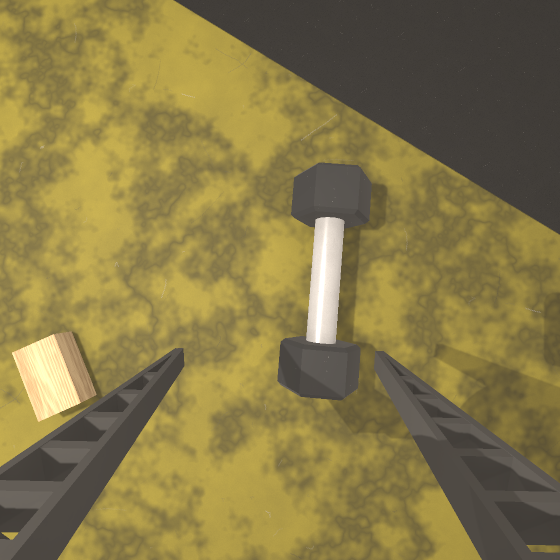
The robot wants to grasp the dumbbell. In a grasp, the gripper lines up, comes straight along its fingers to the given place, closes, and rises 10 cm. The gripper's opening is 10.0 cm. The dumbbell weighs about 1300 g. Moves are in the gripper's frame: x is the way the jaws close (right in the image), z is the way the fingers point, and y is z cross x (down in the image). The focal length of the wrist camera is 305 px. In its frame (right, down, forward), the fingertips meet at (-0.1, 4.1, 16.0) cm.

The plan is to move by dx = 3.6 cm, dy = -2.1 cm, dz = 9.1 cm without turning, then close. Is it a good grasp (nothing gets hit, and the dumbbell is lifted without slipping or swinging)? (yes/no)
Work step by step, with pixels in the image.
Open fingertips: (264, 282) and (389, 283)
Their height above the table: 3.7 cm
Way in: clear.
The fingers overlap it by 0.5 cm from their tips.
They meet a corner or a slope.
That's too steep for friction to hold.
Answer: no

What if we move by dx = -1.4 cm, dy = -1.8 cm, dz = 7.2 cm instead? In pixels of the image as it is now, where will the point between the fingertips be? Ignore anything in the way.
(262, 292)

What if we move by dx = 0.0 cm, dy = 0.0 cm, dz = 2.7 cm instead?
(279, 338)

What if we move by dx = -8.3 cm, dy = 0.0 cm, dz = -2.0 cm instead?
(99, 375)

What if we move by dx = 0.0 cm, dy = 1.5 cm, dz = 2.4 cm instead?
(279, 363)

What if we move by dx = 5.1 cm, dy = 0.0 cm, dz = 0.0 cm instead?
(376, 360)

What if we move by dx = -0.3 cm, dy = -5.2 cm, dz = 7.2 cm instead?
(276, 246)

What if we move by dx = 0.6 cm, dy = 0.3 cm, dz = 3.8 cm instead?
(289, 336)
